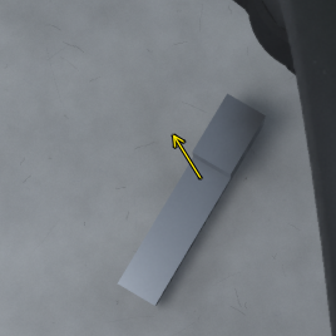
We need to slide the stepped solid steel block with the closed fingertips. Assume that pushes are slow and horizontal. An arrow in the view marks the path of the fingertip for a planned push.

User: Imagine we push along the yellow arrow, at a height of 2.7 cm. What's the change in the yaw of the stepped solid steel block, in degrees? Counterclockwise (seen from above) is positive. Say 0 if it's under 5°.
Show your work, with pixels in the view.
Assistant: The push goes from (200, 177) to (173, 135).
In the view, it goes mostly up.
The center of mass is at (202, 183).
The push's line passes through the center of mass.
Pushing up, through the center of mass, slides it with almost no turn.
Answer: 0
